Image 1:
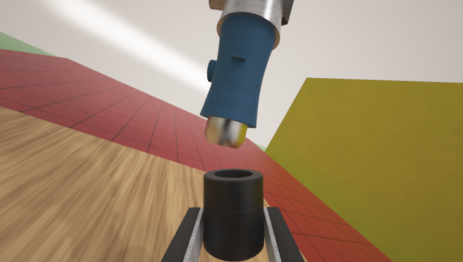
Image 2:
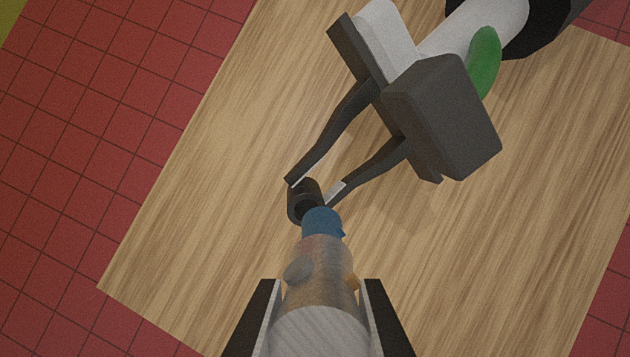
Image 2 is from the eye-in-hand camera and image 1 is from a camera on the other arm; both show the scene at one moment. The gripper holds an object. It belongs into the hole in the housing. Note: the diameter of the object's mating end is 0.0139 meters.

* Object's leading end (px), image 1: (222, 145)
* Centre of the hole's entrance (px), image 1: (233, 173)
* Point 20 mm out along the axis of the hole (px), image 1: (232, 119)
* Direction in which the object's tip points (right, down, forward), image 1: [-0.22, 0.97, -0.05]
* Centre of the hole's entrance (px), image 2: (306, 210)
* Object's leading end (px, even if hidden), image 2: (321, 219)
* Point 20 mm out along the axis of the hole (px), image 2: (309, 233)
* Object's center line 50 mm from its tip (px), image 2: (320, 286)
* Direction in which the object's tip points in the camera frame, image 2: [0.04, -0.22, 0.97]
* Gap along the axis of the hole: 10.7 mm
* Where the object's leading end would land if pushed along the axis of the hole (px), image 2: (319, 208)
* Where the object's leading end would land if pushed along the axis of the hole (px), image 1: (222, 177)
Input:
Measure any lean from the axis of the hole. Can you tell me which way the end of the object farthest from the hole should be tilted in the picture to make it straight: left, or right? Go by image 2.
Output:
Right
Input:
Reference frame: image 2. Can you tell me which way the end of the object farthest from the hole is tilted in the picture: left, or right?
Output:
Left
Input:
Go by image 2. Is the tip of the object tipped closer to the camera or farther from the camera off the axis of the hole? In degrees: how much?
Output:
Farther, 11°
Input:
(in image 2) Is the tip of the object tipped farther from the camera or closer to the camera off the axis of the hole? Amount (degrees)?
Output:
Farther, 11°
